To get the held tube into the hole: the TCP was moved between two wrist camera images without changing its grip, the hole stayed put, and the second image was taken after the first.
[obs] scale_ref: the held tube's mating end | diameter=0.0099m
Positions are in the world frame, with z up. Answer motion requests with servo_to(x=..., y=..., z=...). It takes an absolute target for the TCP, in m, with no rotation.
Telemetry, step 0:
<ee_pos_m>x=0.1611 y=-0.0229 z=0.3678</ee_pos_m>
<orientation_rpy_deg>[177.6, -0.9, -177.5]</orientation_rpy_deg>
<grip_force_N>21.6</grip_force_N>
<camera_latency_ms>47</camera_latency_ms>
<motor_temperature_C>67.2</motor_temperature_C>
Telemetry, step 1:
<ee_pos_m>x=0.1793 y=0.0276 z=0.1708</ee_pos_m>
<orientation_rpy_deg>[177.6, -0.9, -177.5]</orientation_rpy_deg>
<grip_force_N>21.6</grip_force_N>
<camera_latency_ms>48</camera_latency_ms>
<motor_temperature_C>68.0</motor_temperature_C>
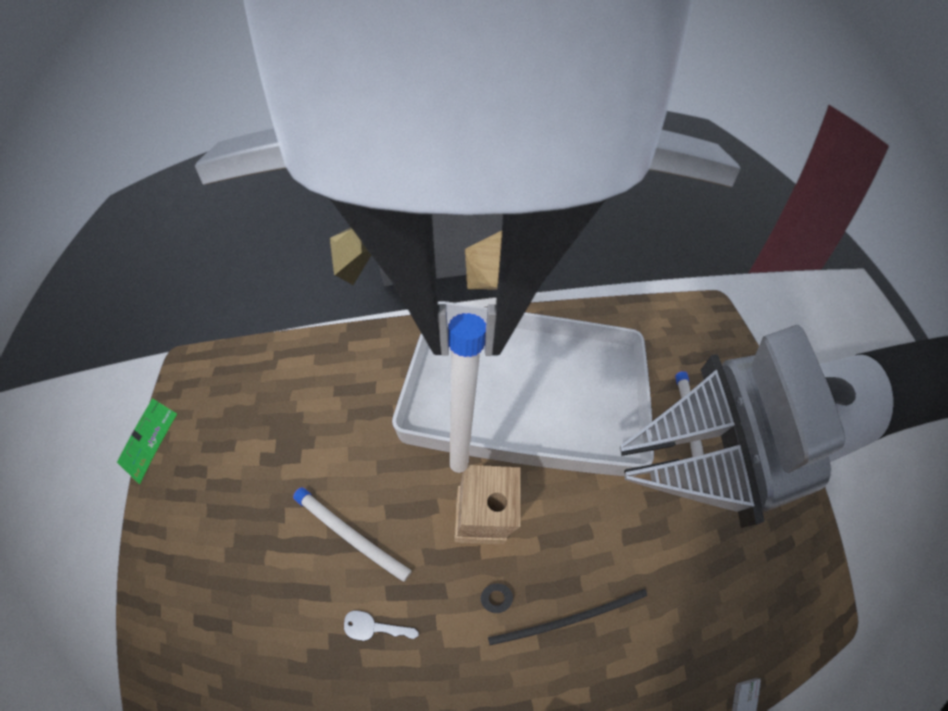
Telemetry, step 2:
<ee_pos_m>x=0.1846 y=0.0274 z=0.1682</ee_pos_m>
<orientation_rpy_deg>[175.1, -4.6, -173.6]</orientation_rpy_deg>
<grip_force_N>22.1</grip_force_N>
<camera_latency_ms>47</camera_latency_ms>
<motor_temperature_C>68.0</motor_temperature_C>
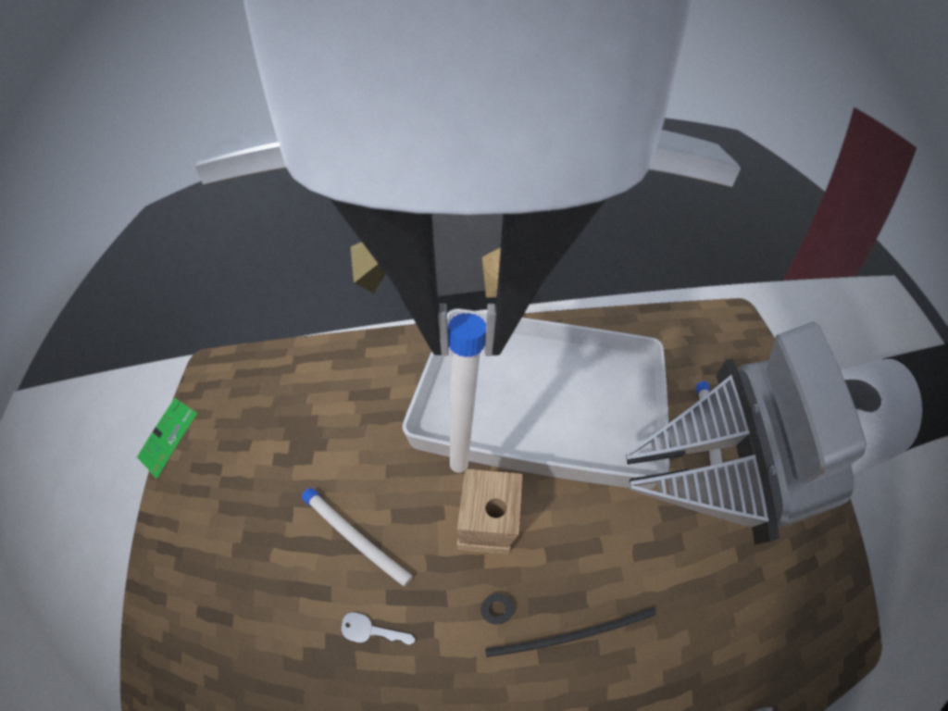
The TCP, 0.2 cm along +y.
servo_to(x=0.1846, y=0.0294, z=0.1682)

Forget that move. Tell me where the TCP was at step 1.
x=0.1793 y=0.0276 z=0.1708

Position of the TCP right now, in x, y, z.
x=0.1846 y=0.0274 z=0.1682
